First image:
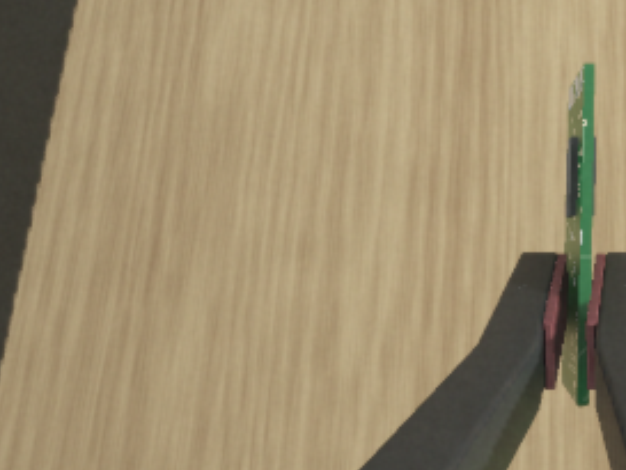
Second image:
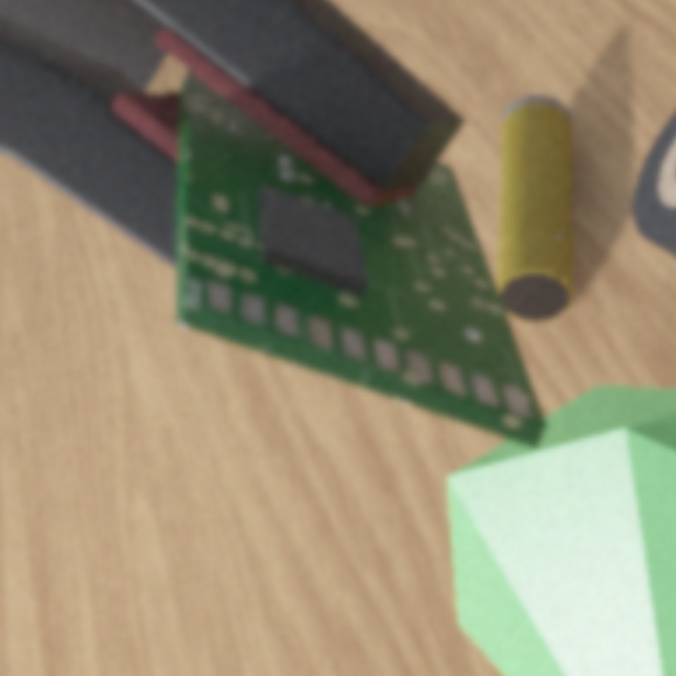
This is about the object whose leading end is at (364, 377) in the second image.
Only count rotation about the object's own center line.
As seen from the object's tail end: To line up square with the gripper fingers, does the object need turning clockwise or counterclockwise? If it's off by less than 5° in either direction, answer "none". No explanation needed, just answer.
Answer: counterclockwise
